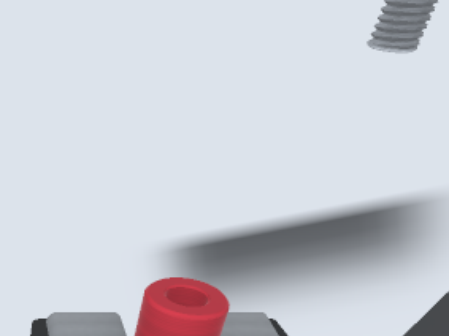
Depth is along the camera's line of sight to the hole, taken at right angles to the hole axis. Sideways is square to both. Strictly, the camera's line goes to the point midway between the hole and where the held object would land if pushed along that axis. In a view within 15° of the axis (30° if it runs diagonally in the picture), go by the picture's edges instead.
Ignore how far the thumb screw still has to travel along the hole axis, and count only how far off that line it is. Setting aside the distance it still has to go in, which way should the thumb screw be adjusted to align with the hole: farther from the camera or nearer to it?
Nearer

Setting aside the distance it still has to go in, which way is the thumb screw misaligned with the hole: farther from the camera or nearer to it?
Farther

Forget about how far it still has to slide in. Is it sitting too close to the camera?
No

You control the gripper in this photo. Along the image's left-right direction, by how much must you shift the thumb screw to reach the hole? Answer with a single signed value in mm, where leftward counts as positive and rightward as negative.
+11 mm

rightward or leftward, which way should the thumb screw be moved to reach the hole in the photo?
leftward
